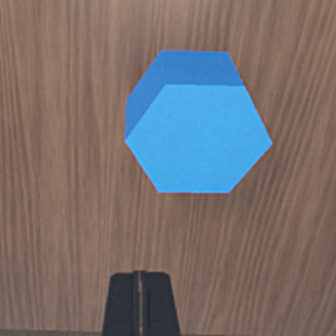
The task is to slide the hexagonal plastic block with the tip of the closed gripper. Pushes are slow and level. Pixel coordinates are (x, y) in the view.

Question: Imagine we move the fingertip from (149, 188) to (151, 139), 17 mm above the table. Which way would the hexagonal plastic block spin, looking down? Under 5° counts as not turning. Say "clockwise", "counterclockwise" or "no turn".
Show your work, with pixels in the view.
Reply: In the view, it goes mostly up.
The center of mass is at (193, 120). Projected to the push's height, it's at (192, 116).
The push's line passes left of the center of mass.
Pushing up, left of the center of mass, turns it clockwise.
Answer: clockwise
